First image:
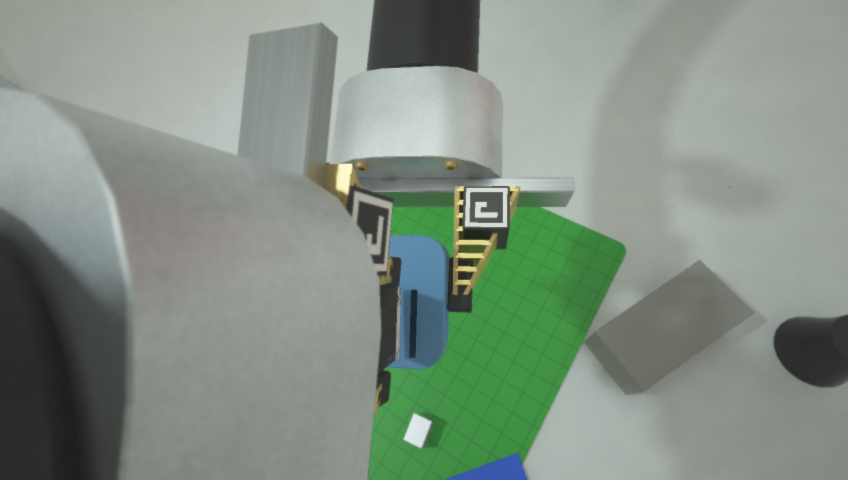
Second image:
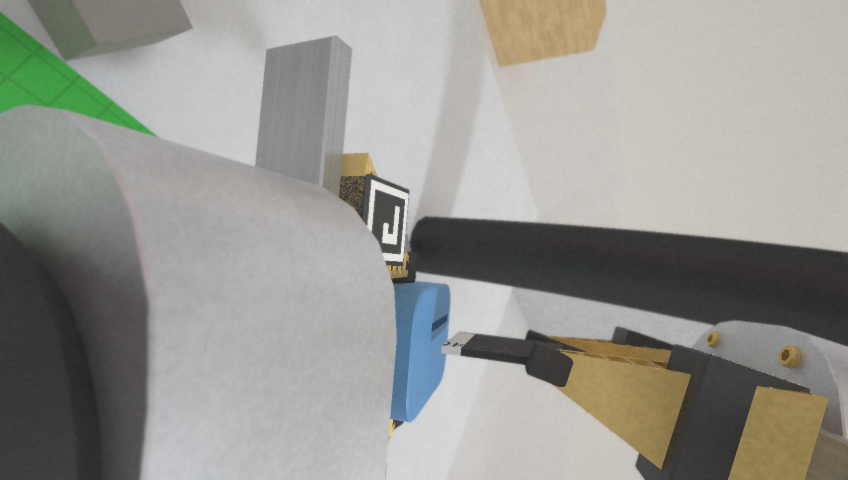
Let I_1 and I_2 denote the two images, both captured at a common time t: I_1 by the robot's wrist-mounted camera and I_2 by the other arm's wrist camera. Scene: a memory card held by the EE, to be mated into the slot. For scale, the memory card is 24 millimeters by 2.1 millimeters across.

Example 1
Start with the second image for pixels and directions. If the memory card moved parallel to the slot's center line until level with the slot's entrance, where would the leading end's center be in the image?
(438, 339)
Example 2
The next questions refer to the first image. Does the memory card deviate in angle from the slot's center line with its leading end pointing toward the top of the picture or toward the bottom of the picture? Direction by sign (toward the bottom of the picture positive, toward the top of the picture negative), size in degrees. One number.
3
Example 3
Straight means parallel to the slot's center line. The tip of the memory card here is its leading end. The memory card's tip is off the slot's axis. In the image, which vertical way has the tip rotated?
Down
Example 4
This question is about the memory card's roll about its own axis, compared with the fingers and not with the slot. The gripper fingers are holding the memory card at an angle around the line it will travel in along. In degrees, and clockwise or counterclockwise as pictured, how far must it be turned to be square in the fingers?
4 degrees, clockwise
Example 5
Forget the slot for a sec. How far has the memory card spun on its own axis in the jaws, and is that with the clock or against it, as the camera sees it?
4 degrees against the clock
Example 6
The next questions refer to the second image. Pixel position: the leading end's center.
(450, 341)
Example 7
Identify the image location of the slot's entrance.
(440, 322)
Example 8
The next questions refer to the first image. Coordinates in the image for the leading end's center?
(397, 322)
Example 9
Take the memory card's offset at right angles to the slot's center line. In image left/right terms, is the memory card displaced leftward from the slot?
Yes
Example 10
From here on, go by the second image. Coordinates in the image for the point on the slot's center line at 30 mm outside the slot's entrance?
(543, 334)
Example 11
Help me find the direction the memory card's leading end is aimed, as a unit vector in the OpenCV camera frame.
[-0.96, -0.06, 0.28]
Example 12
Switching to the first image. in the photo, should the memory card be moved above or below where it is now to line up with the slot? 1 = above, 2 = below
2
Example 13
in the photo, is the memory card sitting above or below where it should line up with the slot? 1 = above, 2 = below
1
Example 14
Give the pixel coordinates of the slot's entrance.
(413, 323)
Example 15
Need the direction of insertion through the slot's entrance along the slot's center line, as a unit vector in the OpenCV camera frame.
[0.15, 0.05, 0.99]
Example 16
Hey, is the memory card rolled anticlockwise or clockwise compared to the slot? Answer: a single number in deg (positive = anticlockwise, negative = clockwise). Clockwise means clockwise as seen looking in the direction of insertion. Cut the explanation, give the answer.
1
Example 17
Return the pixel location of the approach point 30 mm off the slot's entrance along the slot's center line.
(394, 338)
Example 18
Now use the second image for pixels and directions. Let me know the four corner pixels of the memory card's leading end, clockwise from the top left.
(440, 345), (458, 331), (458, 337), (440, 353)
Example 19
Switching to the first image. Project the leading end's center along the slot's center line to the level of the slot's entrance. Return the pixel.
(399, 320)
